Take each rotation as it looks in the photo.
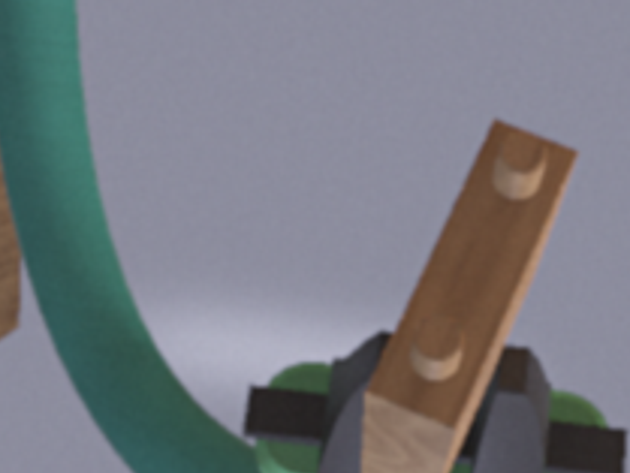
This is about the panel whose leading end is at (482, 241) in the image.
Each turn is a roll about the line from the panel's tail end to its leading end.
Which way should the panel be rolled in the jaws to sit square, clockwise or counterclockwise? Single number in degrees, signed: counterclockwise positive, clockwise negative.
17
